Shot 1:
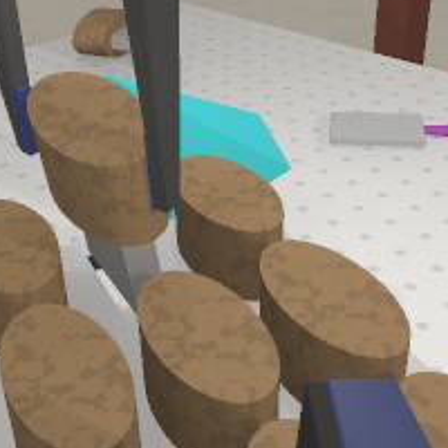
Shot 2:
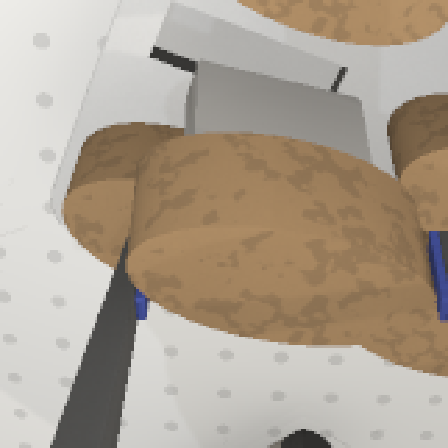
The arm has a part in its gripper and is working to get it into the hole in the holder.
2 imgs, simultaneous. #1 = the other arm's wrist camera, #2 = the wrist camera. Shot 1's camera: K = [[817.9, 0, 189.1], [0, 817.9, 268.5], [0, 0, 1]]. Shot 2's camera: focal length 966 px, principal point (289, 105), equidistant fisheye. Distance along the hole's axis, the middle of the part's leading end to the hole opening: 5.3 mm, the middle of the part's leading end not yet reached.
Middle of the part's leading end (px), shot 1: (126, 278)
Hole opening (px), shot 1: (127, 282)
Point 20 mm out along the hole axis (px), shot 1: (120, 215)
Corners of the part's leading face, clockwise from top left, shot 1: (90, 253), (116, 243), (165, 304), (138, 316)
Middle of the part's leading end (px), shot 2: (273, 94)
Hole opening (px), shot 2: (248, 62)
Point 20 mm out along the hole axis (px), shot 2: (245, 114)
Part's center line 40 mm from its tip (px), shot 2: (284, 256)
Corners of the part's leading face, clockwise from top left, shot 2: (201, 59), (355, 96), (341, 127), (190, 93)
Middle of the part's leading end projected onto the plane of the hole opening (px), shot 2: (273, 81)
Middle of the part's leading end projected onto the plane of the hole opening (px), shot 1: (128, 295)

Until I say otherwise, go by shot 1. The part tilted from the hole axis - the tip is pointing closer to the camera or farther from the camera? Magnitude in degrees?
Farther, 7°

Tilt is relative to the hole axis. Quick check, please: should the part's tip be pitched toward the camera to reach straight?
Yes

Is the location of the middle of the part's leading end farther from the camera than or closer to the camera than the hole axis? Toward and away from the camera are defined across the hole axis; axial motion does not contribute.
Closer

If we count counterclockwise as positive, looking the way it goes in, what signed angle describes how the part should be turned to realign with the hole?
-5°

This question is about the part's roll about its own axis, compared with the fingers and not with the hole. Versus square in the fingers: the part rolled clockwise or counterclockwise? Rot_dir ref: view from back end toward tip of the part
Clockwise

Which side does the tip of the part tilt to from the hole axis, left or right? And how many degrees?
Right, 6°

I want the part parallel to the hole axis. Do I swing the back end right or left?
Right

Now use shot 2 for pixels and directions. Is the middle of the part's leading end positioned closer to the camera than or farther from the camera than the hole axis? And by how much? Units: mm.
Farther, 3.7 mm
